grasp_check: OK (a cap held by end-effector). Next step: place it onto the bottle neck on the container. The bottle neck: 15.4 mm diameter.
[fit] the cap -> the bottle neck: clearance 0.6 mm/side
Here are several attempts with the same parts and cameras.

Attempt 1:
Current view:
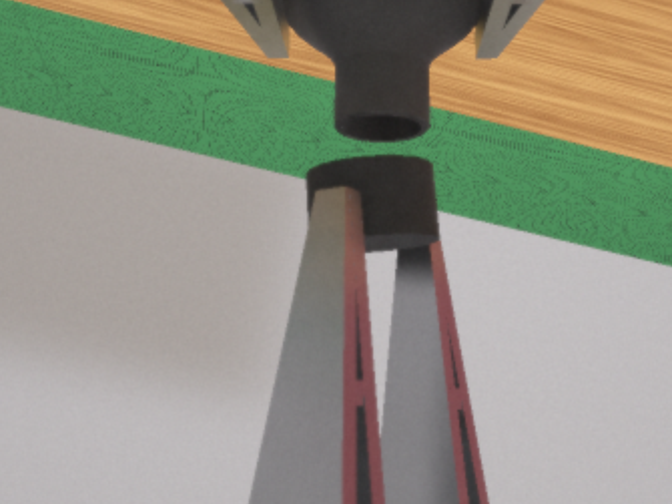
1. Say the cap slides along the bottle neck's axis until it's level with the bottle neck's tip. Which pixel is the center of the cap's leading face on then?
(370, 120)
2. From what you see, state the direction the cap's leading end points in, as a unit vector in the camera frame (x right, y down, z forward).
[-0.08, -0.94, 0.33]
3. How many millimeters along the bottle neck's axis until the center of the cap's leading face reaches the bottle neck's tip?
7.8 mm

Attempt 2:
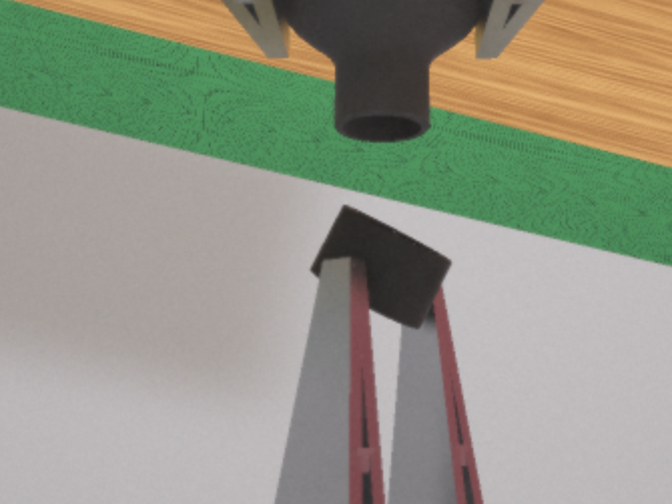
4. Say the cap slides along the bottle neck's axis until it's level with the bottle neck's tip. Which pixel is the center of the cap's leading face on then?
(397, 137)
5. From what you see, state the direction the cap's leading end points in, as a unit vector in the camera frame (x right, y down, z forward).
[0.46, -0.88, 0.14]
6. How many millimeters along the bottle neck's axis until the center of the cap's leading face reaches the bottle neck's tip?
15.6 mm

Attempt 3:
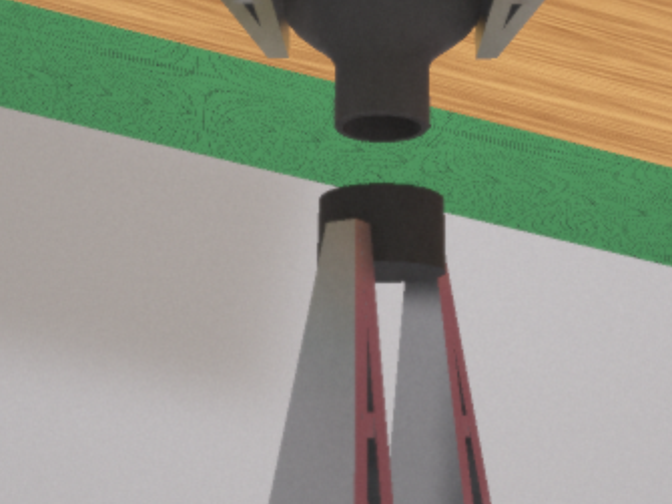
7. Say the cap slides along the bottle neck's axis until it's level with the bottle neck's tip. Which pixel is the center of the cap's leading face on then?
(382, 128)
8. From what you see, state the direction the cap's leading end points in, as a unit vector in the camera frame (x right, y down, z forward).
[0.00, -0.92, 0.40]
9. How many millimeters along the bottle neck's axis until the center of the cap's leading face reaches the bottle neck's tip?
11.4 mm

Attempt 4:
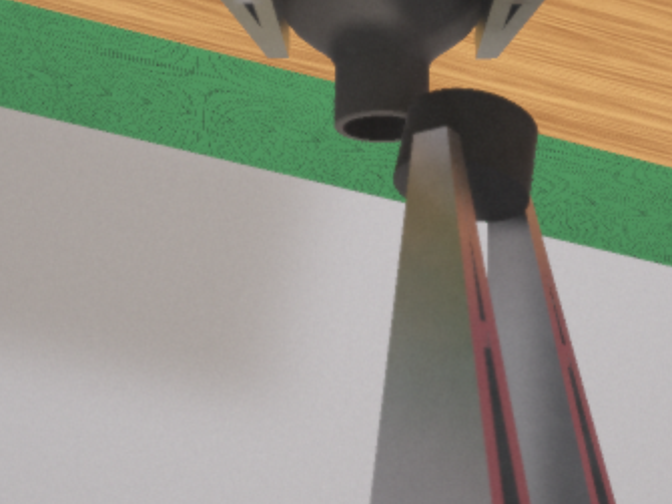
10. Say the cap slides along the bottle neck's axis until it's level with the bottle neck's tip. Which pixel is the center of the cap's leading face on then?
(471, 105)
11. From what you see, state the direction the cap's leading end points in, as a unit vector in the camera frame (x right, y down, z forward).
[0.20, -0.81, 0.55]
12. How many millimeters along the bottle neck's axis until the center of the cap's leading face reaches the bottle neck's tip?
2.7 mm

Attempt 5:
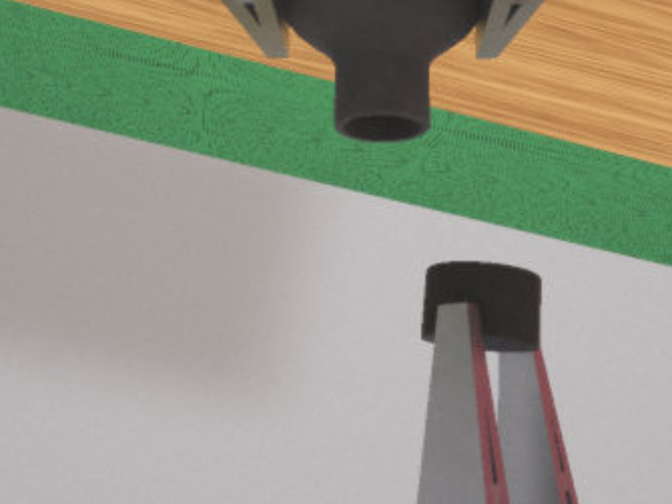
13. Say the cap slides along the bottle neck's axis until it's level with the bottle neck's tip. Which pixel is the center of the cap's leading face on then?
(478, 159)
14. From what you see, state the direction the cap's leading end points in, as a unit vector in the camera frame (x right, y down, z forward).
[0.10, -0.90, 0.42]
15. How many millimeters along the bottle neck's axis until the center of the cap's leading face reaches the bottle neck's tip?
20.0 mm
